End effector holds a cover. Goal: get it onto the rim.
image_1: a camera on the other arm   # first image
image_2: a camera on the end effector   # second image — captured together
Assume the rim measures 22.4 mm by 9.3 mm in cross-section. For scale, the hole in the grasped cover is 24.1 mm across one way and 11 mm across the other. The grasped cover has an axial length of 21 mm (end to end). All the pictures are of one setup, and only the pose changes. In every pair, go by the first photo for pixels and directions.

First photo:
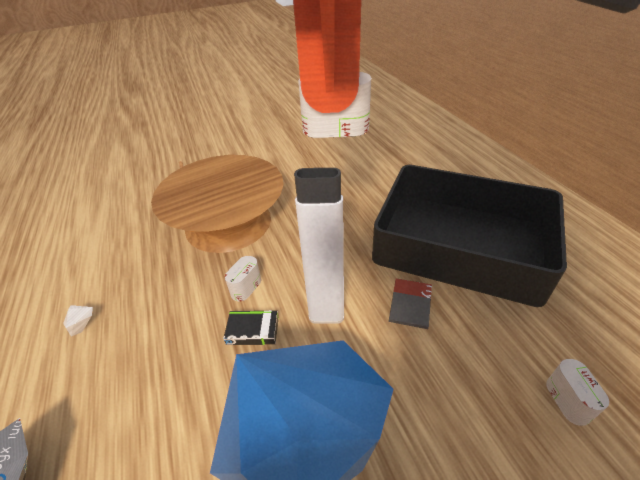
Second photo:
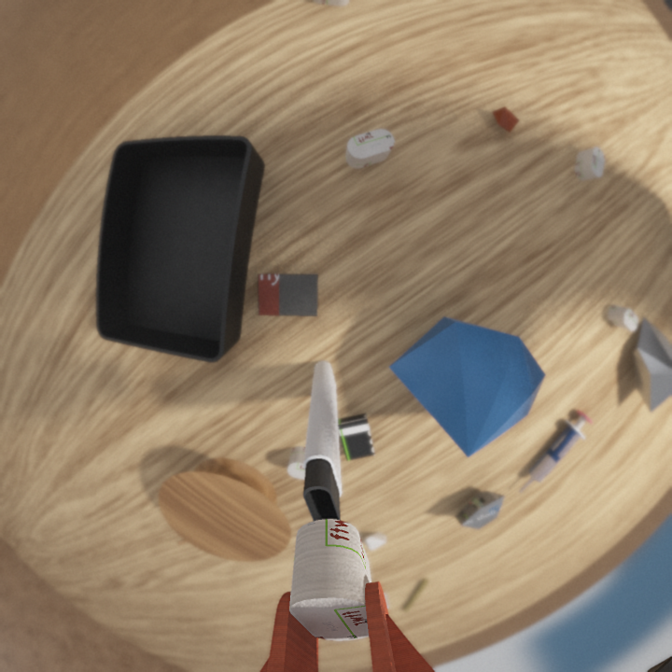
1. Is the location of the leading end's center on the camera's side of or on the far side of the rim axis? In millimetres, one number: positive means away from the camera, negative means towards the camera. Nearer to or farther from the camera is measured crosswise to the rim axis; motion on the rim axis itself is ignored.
-6.0

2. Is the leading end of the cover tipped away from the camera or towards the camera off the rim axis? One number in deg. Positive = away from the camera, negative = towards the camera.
0

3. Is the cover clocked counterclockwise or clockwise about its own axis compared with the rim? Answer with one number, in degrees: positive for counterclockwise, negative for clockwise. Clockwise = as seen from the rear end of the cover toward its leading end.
1

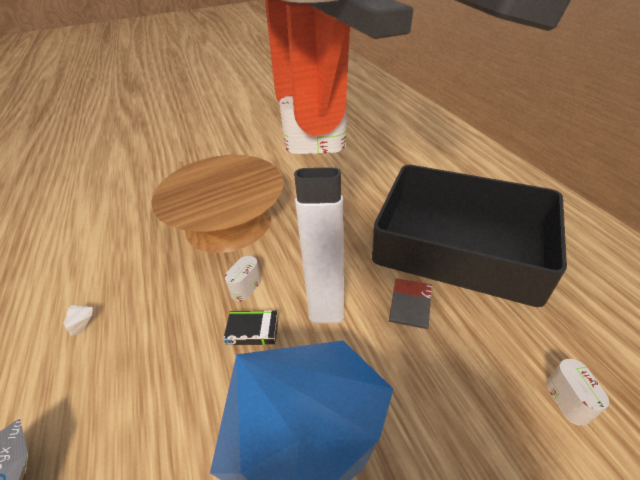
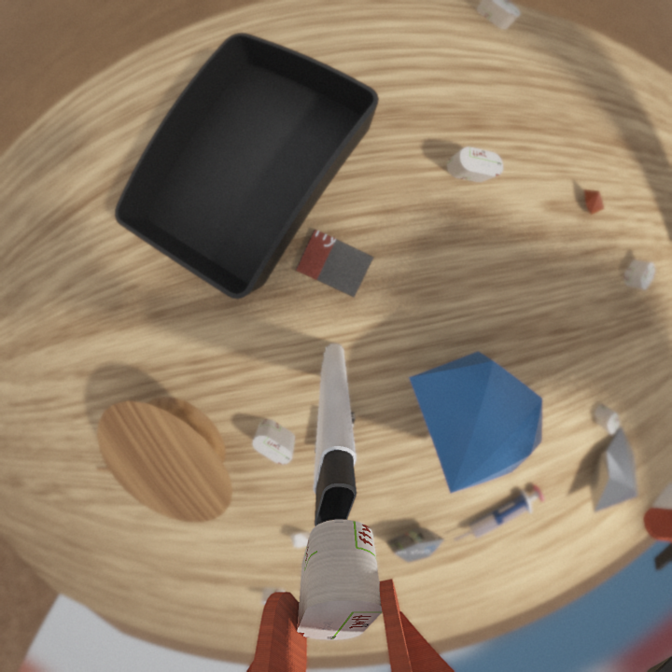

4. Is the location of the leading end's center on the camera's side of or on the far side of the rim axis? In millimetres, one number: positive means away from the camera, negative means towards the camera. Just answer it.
0.0

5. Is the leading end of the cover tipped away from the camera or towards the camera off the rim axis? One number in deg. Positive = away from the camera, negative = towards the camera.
0

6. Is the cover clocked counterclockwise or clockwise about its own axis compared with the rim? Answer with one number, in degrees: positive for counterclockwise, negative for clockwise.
0

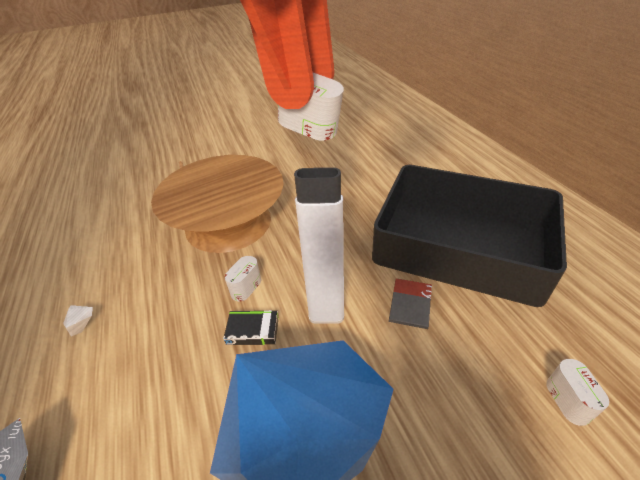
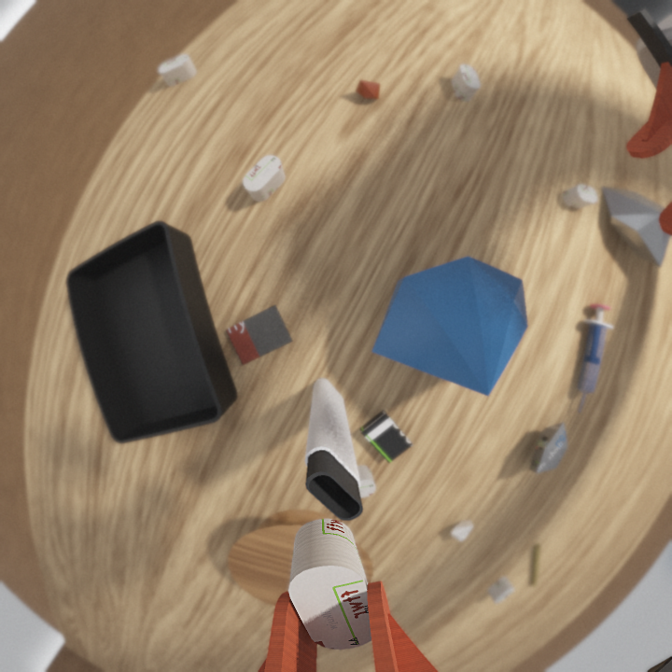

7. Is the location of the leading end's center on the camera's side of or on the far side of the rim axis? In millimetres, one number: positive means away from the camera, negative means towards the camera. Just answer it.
5.4

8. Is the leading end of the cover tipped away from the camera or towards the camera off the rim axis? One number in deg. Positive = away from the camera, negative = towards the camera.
9

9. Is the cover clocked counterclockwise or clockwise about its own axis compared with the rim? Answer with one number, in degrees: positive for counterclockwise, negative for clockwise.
-25
